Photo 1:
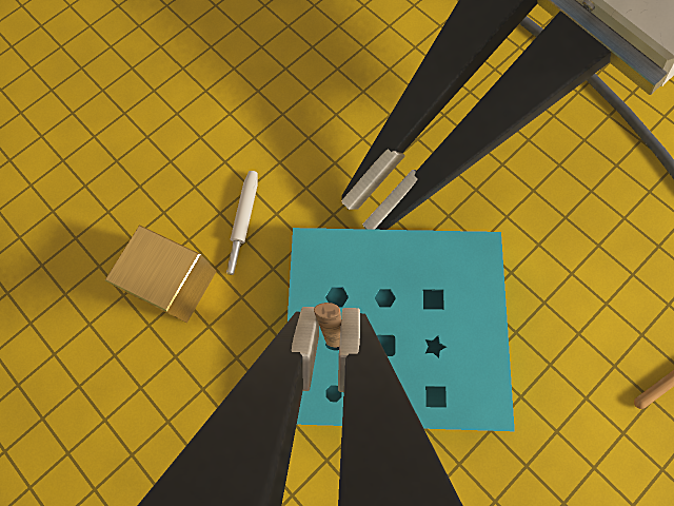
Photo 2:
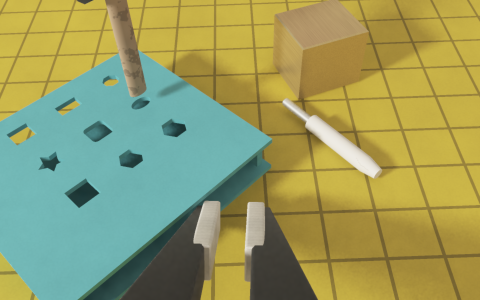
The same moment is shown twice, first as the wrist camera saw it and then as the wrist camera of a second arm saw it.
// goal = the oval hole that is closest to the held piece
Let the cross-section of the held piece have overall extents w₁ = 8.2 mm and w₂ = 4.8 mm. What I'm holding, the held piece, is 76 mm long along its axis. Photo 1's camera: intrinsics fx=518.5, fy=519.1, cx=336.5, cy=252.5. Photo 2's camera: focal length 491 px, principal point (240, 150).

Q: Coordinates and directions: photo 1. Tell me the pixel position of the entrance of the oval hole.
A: (335, 343)
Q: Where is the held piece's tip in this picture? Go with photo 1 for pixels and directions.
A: (335, 341)
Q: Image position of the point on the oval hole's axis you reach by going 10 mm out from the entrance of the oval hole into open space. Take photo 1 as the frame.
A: (334, 340)
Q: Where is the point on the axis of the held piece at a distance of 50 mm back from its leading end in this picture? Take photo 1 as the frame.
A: (330, 323)
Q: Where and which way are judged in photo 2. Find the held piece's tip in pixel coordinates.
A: (138, 92)
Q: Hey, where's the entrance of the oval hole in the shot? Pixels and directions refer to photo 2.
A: (140, 102)
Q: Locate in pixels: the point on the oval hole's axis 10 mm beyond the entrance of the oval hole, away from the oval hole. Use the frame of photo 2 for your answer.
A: (136, 85)
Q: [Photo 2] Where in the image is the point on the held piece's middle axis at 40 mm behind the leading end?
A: (118, 9)
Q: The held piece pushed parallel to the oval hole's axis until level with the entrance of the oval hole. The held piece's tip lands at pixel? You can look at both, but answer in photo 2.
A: (141, 103)
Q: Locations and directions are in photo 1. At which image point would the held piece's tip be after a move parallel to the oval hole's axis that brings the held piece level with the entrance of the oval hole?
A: (335, 343)
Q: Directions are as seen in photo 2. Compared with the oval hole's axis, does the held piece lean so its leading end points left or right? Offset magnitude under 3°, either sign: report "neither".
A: neither
